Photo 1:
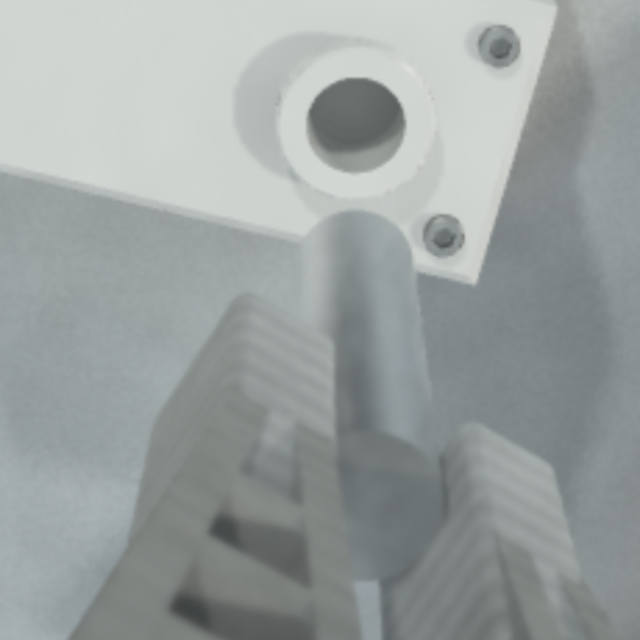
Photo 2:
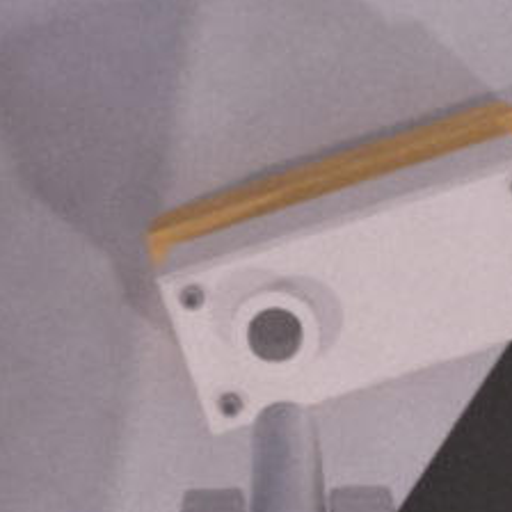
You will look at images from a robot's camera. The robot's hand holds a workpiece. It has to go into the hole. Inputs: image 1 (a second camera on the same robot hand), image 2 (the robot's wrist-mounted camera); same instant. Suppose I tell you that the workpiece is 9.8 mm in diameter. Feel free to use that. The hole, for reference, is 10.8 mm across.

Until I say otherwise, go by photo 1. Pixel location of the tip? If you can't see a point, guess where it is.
[354, 266]
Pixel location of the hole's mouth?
[355, 125]
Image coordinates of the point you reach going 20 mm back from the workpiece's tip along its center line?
[358, 375]
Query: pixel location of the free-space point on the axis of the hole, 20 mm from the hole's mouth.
[359, 188]
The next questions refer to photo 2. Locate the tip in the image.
[285, 432]
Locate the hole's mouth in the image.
[275, 335]
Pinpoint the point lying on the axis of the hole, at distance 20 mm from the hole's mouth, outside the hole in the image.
[275, 374]
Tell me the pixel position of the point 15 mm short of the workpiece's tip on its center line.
[286, 480]
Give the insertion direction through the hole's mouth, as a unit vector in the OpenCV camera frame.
[0.02, -0.10, 0.99]
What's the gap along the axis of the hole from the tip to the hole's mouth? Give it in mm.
42.2 mm
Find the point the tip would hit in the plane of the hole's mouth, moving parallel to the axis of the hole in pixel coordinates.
[282, 338]
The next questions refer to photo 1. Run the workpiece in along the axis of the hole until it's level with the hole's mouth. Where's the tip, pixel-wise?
[348, 114]
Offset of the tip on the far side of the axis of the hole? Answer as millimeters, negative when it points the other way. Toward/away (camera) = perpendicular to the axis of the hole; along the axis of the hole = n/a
-1.2
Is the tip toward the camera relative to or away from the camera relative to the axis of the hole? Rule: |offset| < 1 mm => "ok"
toward
